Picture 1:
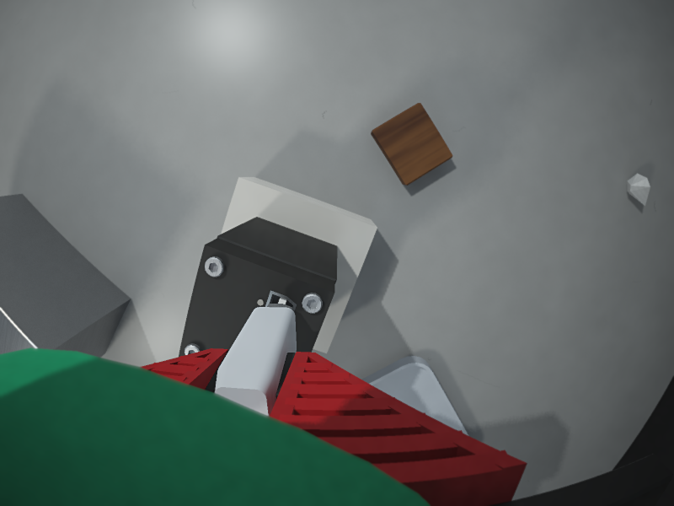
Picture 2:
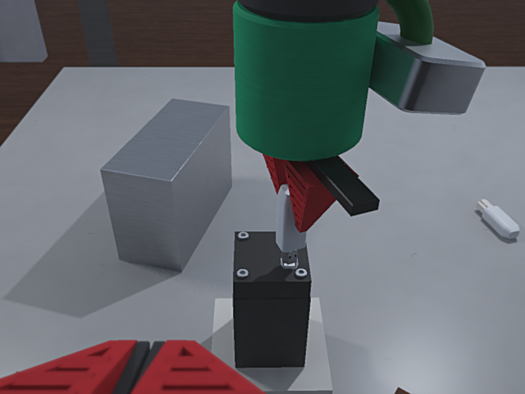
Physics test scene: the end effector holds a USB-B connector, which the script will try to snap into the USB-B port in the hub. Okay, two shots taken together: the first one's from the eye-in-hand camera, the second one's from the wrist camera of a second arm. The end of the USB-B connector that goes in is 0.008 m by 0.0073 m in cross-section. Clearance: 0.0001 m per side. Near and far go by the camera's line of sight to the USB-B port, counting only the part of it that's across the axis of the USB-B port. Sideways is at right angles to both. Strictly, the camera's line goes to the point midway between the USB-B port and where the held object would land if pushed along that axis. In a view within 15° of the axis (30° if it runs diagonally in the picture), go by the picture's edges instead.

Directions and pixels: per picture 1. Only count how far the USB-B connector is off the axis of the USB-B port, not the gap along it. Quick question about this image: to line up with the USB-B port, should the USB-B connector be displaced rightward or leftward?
It should be displaced leftward.

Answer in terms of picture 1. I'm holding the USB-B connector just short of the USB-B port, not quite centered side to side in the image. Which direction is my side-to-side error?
Rightward.

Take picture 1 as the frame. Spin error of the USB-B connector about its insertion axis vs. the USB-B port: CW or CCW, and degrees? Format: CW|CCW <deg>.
CCW 20

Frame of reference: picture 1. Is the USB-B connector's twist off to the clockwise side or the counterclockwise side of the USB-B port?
counterclockwise
